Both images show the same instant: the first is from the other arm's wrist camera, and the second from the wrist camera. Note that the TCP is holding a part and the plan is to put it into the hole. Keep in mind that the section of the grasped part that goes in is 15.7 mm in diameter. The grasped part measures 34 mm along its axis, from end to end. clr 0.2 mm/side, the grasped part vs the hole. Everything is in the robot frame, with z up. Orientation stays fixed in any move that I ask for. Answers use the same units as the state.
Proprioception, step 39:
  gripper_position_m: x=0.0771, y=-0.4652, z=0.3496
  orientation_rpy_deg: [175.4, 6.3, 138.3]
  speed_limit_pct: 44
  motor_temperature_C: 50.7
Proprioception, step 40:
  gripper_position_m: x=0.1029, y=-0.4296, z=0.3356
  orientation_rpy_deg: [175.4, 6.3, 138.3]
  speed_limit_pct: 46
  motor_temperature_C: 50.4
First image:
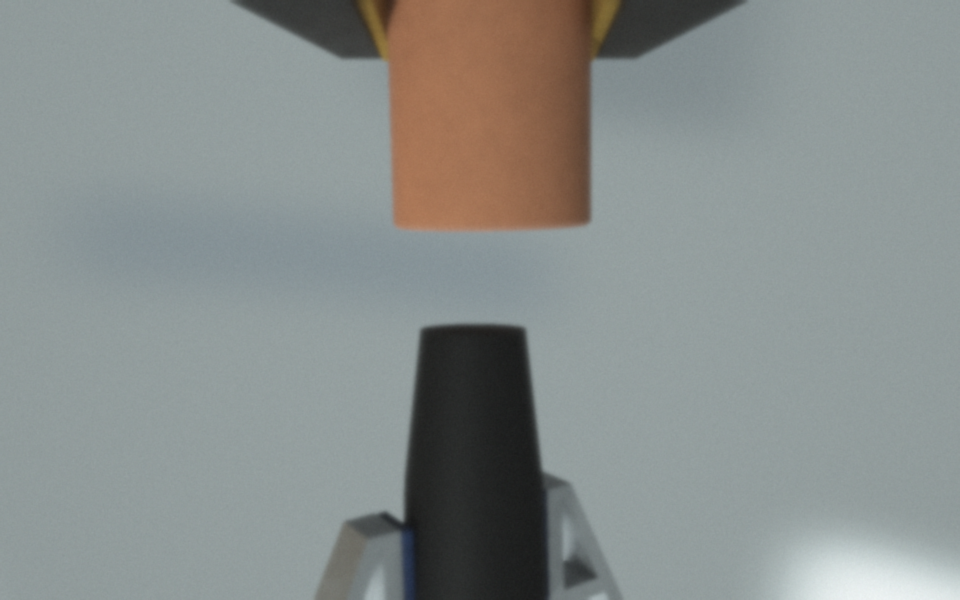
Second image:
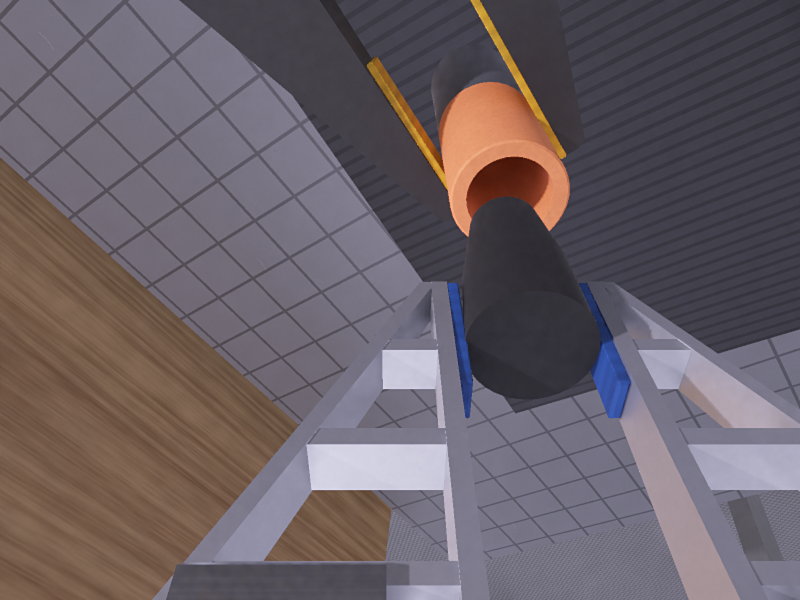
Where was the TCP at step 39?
x=0.0771, y=-0.4652, z=0.3496
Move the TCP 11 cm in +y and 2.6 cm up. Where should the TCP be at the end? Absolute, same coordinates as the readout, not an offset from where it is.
x=0.1029, y=-0.3196, z=0.3616
